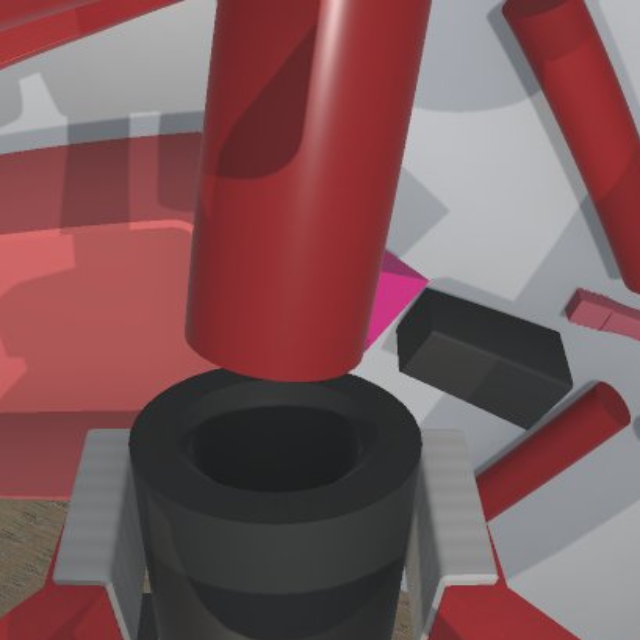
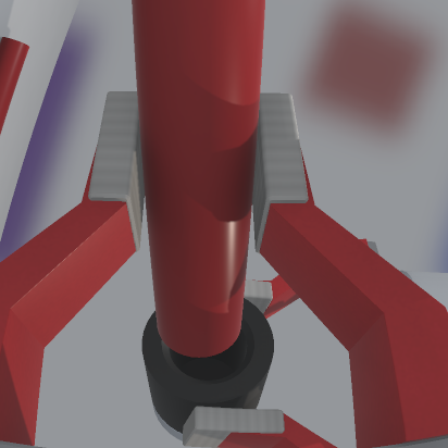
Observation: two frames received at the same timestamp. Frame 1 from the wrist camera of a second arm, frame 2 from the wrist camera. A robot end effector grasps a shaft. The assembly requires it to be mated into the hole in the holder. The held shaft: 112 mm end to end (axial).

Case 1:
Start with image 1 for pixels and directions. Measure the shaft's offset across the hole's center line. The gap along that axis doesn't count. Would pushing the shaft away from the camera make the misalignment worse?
Yes
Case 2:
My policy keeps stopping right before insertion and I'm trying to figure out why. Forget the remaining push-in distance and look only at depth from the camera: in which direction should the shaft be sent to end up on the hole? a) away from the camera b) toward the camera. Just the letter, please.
b
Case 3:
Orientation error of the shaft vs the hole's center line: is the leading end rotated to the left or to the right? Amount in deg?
Left, 7 deg
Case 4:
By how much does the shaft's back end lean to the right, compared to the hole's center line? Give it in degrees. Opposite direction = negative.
7
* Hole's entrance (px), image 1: (275, 429)
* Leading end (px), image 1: (274, 338)
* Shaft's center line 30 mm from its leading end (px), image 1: (308, 102)
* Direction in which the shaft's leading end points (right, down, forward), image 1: [-0.13, 0.81, 0.57]
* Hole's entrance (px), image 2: (208, 342)
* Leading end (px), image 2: (199, 323)
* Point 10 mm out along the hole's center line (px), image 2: (209, 326)
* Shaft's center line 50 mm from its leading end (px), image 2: (198, 177)
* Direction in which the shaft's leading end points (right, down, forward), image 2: [0.00, 0.85, 0.52]
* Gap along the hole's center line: 12.1 mm
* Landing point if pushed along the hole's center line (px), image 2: (198, 342)
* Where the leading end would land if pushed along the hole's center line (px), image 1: (274, 418)
